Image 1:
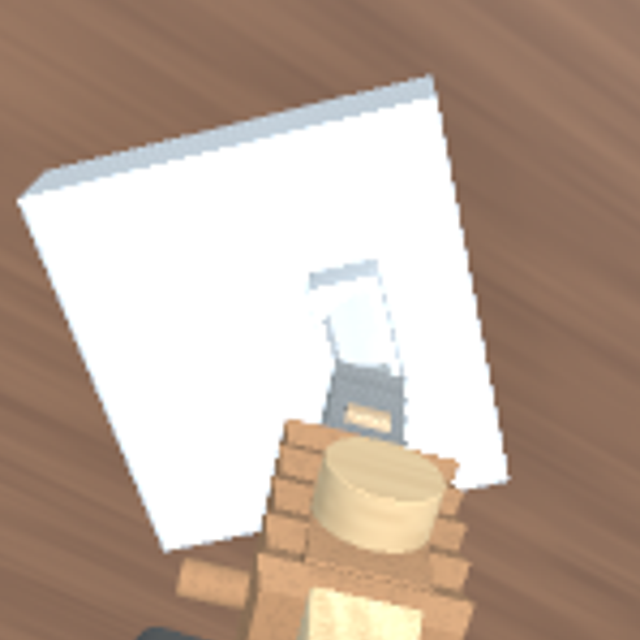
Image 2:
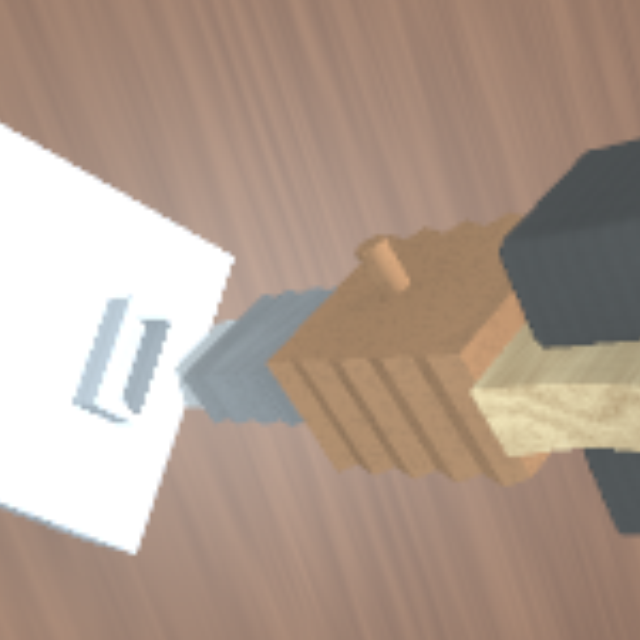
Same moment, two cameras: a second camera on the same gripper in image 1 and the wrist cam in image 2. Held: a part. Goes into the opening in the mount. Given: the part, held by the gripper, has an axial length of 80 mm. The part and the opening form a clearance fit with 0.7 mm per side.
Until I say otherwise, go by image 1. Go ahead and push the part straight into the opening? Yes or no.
No. Roll the part 28 degrees anticlockwise, as seen from its back end. Then push it straight in.
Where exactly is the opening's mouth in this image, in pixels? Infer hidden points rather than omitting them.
[357, 353]
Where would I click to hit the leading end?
[353, 414]
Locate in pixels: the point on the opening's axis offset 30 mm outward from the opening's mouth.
[351, 452]
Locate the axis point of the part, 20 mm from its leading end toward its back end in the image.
[347, 490]
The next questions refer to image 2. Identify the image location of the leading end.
[207, 359]
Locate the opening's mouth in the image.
[139, 360]
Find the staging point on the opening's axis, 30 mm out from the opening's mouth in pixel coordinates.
[252, 356]
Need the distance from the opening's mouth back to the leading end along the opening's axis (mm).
19.3
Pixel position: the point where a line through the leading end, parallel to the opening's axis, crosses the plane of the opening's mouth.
[138, 361]
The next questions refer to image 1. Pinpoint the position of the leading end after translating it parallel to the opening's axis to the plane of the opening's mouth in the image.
[357, 354]
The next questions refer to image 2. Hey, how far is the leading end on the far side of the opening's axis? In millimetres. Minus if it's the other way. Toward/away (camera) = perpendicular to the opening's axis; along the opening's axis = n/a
-0.2
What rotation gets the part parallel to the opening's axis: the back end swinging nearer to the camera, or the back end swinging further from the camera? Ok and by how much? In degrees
0 degrees
